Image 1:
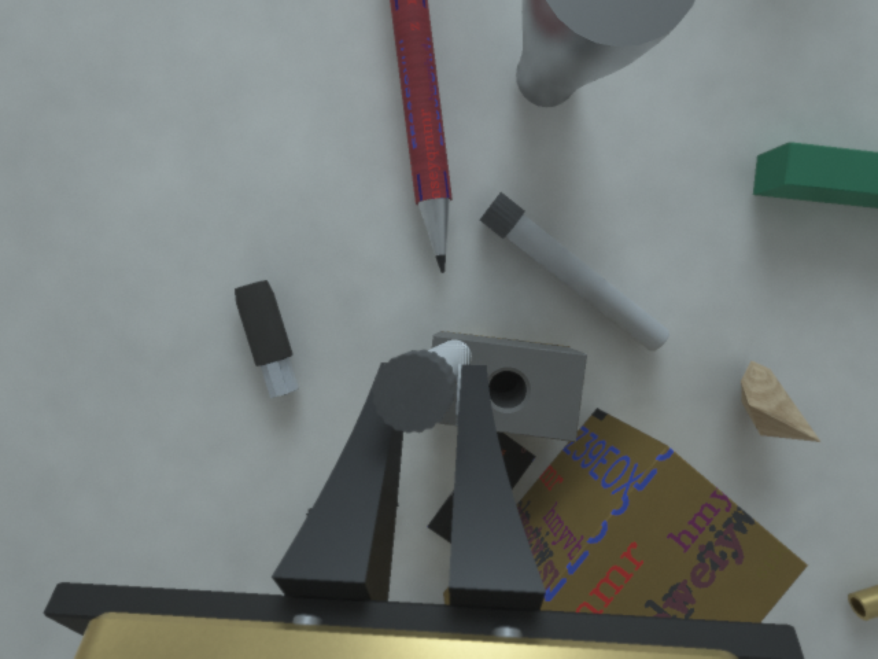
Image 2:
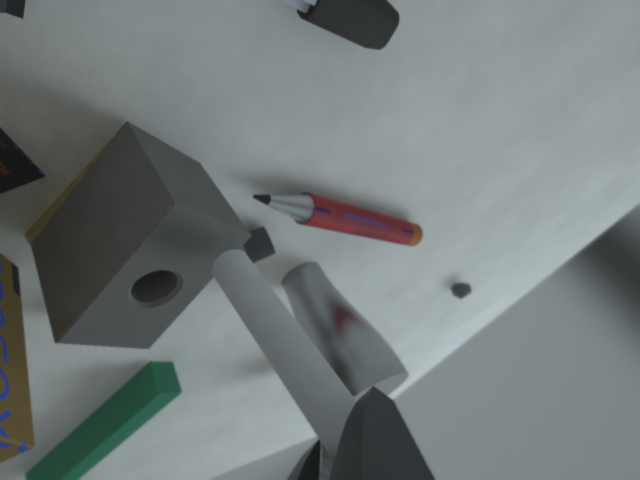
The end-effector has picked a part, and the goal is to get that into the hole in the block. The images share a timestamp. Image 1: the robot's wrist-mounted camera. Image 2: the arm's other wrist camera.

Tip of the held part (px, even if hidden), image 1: (454, 356)
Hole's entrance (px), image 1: (507, 390)
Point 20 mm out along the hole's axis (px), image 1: (510, 398)
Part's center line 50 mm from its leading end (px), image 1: (439, 369)
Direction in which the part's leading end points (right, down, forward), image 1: [0.11, -0.02, 0.99]
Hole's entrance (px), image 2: (156, 289)
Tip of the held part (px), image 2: (228, 262)
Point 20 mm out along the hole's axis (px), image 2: (178, 337)
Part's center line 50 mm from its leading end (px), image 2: (315, 387)
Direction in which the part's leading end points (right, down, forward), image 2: [-0.57, -0.61, 0.55]
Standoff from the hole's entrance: 5.9 mm
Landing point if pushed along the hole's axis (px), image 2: (221, 251)
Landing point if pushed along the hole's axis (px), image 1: (455, 355)
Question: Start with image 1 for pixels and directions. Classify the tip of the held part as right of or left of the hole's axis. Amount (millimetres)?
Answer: Left, 19.7 mm
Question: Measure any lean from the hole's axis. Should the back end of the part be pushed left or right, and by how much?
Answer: Right, 3°
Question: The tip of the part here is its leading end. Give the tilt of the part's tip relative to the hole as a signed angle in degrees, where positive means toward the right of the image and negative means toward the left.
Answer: +3°
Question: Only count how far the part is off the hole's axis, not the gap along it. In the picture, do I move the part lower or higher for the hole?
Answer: Move it lower in the picture.
